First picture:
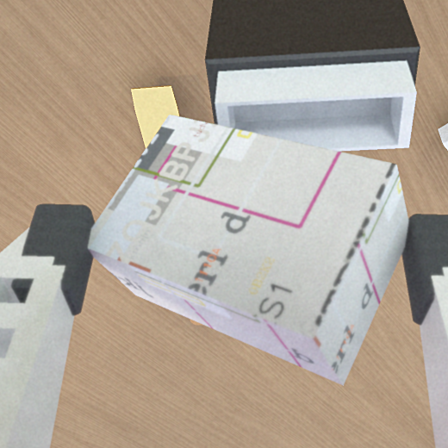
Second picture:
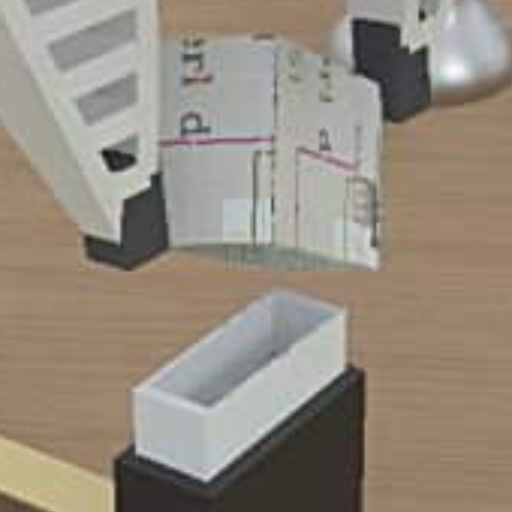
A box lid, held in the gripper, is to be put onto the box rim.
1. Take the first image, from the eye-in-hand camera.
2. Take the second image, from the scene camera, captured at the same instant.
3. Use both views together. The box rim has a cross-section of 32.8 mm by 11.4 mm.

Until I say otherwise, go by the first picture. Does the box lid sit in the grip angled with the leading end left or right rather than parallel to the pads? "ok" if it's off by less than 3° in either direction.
Right
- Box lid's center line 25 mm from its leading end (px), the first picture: (209, 309)
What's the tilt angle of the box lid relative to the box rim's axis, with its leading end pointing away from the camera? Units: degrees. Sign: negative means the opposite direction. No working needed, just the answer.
-17.8
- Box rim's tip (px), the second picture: (242, 348)
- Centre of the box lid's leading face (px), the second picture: (265, 257)
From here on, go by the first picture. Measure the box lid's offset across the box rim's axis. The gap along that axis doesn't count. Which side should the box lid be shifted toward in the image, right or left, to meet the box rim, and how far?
Right, 5.0 mm
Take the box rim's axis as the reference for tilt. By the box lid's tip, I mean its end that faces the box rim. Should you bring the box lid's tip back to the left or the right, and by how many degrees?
The left, 28.7°
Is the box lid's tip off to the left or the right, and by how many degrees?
The right, 28.7°
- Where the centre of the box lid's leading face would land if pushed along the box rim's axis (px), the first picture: (285, 125)
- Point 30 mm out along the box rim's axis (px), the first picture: (327, 260)
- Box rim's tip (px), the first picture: (314, 126)
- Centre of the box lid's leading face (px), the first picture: (287, 170)
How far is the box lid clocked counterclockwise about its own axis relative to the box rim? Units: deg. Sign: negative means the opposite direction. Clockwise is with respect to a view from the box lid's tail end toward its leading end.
11.1
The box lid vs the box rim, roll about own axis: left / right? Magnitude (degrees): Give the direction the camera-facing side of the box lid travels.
Left, 11.1°
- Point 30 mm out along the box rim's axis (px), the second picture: (240, 143)
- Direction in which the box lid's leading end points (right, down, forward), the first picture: [0.46, -0.81, 0.36]
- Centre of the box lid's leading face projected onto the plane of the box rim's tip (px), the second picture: (266, 333)
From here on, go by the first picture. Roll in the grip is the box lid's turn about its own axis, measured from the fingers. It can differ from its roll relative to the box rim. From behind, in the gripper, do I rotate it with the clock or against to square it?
with
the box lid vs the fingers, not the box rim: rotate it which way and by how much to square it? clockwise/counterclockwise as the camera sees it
clockwise, 21.8°
